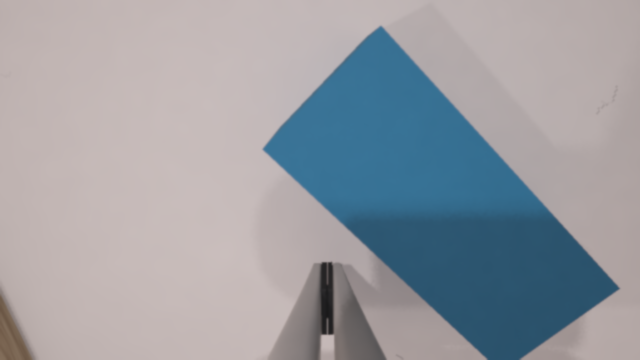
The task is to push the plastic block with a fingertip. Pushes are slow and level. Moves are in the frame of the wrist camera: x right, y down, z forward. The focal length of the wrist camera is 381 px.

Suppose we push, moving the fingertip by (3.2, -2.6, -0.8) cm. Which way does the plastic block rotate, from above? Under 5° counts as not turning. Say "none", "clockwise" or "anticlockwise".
anticlockwise
